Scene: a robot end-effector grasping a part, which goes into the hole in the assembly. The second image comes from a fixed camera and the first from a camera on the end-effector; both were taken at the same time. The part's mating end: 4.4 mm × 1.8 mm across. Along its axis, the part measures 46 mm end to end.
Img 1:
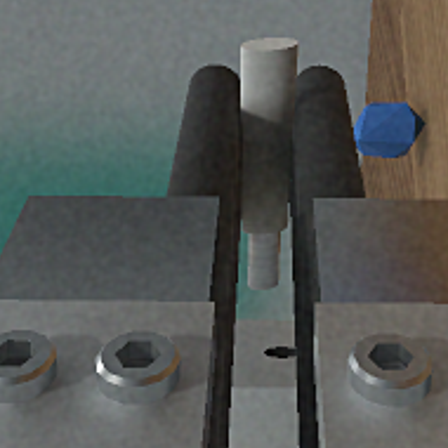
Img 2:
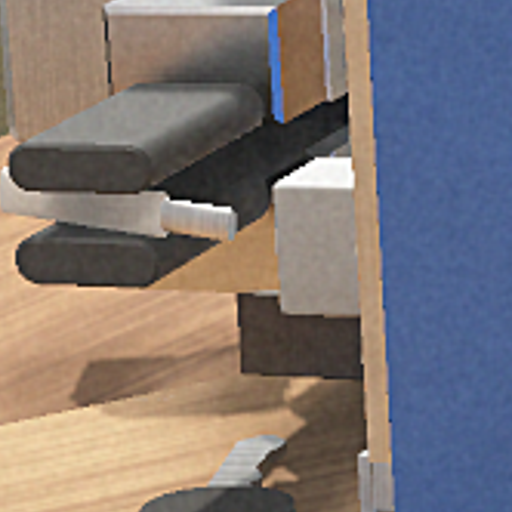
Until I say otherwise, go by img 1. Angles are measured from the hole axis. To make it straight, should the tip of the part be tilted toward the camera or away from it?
The tip should be tilted 22° toward the camera.
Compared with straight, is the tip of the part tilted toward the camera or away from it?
The tip is tilted 22° away from the camera.
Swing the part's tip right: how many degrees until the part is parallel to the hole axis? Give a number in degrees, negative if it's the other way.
+1
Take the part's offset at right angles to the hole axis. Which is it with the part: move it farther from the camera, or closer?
Move it closer to the camera, 5.7 mm.
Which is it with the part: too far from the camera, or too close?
Too far from the camera, 5.7 mm.
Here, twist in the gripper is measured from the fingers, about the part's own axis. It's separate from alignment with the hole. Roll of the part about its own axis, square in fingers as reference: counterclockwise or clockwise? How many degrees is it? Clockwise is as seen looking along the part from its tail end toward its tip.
counterclockwise, 7°
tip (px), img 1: [263, 284]
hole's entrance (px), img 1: [282, 352]
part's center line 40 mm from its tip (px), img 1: [268, 81]
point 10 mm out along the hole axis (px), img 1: [283, 289]
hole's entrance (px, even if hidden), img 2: [298, 235]
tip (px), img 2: [231, 225]
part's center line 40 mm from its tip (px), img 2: [31, 194]
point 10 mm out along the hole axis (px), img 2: [229, 233]
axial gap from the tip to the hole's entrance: 6.9 mm
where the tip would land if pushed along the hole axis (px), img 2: [279, 226]
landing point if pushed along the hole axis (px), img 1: [263, 326]
